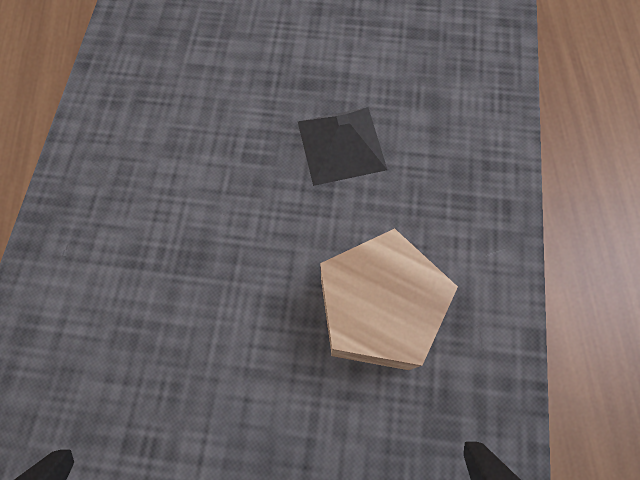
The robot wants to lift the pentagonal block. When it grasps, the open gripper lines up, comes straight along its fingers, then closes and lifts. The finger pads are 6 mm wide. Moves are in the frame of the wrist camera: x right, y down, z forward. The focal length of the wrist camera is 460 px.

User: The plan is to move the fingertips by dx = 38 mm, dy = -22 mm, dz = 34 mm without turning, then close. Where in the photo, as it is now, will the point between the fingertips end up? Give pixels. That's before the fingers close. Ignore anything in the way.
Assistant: (390, 339)

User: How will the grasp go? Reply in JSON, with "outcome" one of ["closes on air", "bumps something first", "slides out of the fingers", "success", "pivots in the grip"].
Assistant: {"outcome": "slides out of the fingers"}

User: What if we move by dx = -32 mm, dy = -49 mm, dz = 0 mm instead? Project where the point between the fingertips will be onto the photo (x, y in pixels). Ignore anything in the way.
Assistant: (146, 266)

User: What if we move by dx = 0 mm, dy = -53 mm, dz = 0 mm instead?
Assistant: (268, 250)

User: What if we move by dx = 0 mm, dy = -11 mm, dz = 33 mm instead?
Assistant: (278, 373)

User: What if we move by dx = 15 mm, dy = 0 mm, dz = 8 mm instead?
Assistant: (325, 438)

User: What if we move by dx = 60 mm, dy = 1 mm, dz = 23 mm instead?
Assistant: (468, 421)
